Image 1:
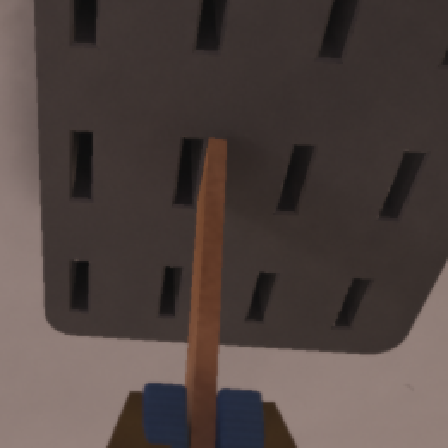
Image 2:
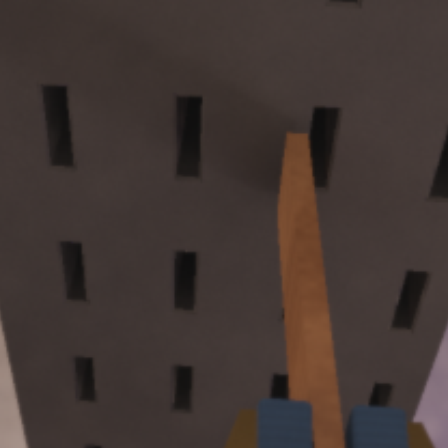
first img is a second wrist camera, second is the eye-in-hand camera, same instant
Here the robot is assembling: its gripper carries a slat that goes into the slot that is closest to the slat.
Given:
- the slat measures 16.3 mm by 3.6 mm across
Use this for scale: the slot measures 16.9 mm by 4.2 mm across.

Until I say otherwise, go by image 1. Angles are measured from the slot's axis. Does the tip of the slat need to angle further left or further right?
Further left

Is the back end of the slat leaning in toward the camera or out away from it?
away

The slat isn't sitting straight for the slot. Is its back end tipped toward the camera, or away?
Away

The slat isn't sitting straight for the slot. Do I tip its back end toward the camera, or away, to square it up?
Toward

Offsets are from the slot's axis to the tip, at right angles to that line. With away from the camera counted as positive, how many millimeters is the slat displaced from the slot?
-2.4 mm

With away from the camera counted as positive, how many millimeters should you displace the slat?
2.4 mm

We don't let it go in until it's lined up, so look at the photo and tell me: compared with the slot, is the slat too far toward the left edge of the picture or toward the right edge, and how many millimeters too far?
Toward the right edge, 4.9 mm

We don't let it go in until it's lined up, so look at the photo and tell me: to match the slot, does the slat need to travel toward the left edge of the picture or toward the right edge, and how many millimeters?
Toward the left edge, 4.9 mm

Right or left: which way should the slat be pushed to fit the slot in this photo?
It should be pushed to the left.
